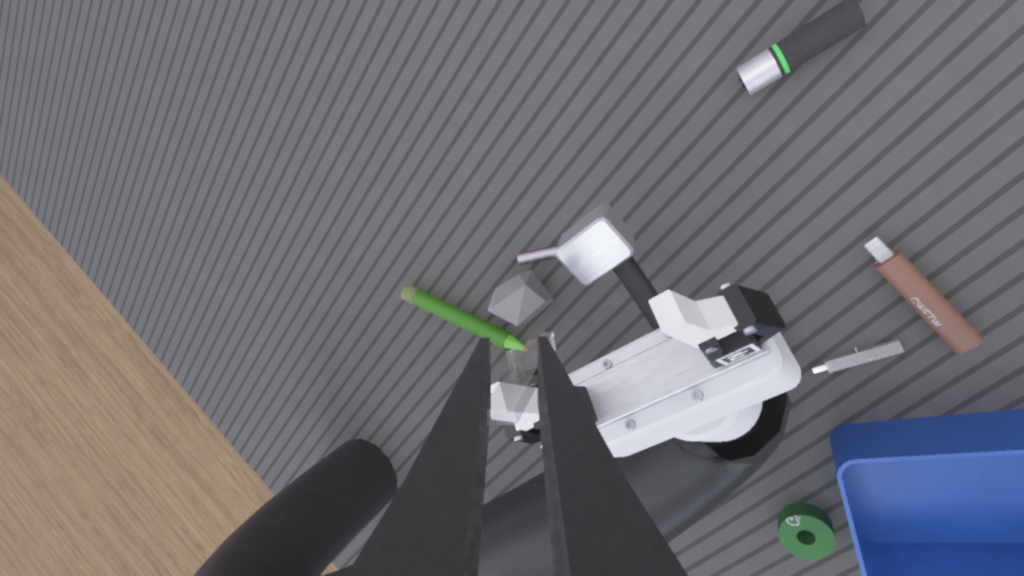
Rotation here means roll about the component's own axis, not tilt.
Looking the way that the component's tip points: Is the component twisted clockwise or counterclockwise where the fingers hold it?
counterclockwise
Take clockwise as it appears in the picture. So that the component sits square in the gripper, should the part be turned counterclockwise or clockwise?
clockwise
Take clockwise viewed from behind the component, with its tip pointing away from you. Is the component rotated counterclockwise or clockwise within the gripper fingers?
counterclockwise
